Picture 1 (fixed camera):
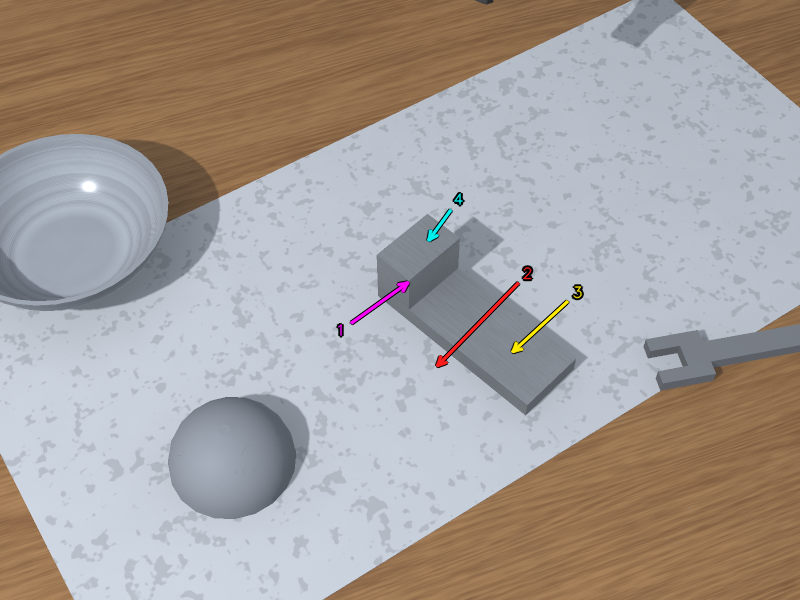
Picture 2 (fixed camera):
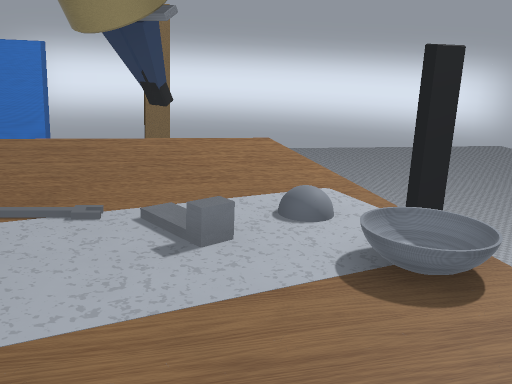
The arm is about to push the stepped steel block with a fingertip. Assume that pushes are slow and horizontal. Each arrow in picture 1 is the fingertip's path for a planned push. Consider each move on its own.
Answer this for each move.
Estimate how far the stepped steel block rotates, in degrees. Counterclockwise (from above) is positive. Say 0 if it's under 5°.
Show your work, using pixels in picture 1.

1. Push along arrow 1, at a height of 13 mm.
Center of mass: (454, 303)
Path: (351, 322) to (407, 283)
Looking along the push, its line passes 31 mm left of the center of mass.
Pushing on the left turns it clockwise.
Answer: -30

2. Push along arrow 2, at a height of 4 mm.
Center of mass: (454, 303)
Path: (517, 283) to (437, 365)
Looking along the push, its line passes 17 mm left of the center of mass.
Pushing on the left turns it clockwise.
Answer: -54

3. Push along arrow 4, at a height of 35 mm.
Center of mass: (454, 303)
Path: (450, 210) to (429, 239)
Looking along the push, its line passes 30 mm right of the center of mass.
Pushing on the right turns it counterclockwise.
Answer: 11
